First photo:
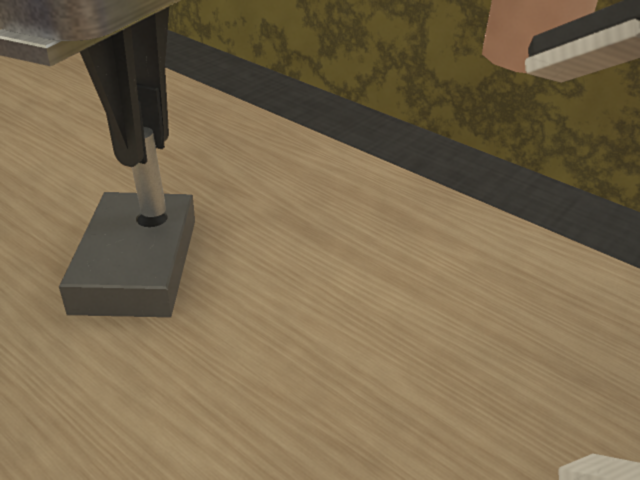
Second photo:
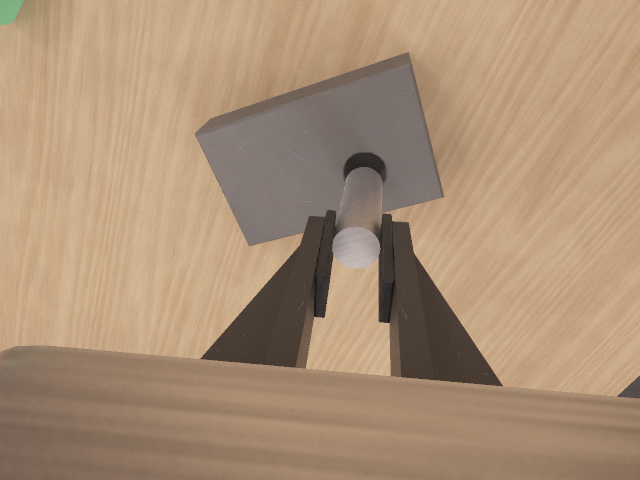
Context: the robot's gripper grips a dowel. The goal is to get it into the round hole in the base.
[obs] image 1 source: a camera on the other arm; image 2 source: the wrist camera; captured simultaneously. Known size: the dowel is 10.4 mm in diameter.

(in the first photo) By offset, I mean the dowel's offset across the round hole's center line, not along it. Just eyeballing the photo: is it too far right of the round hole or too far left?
It's too far right.
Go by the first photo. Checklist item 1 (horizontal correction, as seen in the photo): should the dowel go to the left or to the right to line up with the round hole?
Left
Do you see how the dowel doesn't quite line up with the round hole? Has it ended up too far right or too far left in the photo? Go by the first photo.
It's ended up too far right.
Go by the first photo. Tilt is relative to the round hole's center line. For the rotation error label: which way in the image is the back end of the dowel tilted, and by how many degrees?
Left, 2.1°
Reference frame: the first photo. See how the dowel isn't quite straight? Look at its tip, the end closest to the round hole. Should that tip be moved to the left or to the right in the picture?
Left
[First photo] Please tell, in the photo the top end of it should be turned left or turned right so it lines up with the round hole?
right
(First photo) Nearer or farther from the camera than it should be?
nearer
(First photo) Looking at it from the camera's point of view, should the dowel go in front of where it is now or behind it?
behind
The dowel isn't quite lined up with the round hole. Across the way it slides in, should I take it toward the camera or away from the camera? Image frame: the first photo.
away
